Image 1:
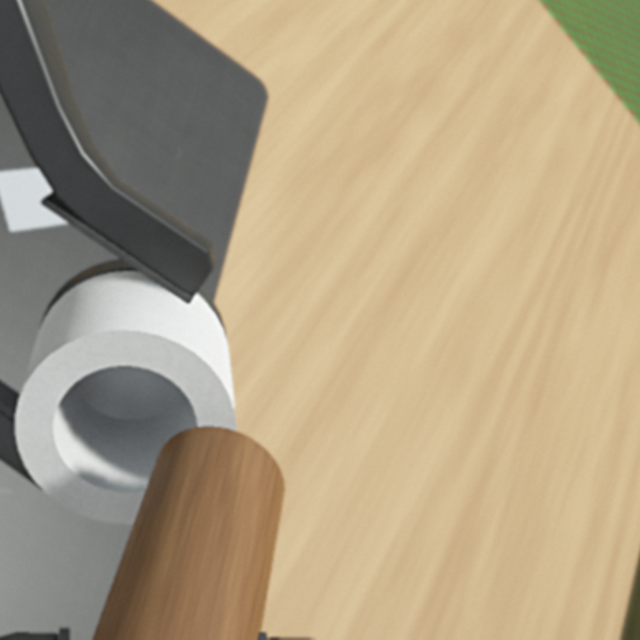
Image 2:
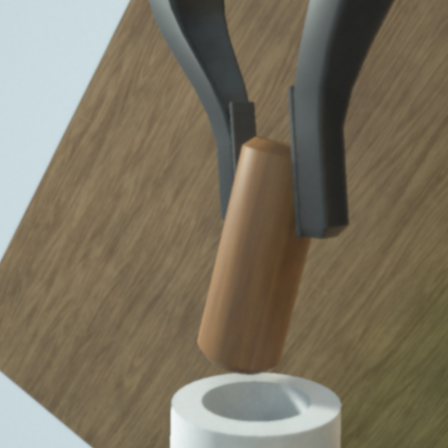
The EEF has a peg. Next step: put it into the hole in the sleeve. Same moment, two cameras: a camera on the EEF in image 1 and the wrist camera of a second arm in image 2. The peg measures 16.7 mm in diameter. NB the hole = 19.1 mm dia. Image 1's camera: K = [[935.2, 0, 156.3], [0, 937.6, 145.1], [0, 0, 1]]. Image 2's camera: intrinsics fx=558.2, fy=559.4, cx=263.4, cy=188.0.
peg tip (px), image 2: (237, 358)
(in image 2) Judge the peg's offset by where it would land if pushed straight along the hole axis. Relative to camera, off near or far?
Far
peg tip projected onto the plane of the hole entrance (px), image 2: (236, 375)
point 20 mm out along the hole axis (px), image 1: (116, 533)
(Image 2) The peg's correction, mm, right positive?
4 mm
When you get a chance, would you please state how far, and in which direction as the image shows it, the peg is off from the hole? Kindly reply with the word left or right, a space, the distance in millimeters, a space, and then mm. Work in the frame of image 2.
left 4 mm
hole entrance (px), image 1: (125, 430)
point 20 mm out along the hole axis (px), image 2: (258, 283)
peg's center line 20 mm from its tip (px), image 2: (260, 261)
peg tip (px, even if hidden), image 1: (222, 469)
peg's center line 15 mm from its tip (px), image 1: (198, 559)
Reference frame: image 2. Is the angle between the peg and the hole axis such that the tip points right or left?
left
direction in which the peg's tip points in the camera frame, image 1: [0.24, -0.37, 0.90]
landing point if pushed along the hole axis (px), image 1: (220, 453)
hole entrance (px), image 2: (256, 399)
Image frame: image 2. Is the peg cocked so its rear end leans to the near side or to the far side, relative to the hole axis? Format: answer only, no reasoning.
near side
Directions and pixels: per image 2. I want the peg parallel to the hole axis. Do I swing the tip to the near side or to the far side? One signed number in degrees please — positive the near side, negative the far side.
8.1
